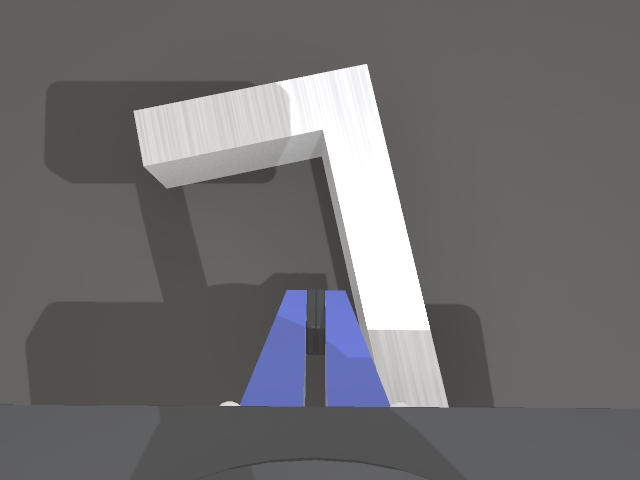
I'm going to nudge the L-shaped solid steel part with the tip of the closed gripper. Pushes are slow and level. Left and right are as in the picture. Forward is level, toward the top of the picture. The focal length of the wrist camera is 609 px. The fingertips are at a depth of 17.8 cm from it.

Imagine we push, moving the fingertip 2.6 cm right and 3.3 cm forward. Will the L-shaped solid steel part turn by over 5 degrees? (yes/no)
yes
